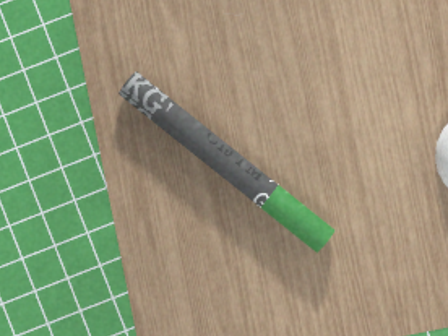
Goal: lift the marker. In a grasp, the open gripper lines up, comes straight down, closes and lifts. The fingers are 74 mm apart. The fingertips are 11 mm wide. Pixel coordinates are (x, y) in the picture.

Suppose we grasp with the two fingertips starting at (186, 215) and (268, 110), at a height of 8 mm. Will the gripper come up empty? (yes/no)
no
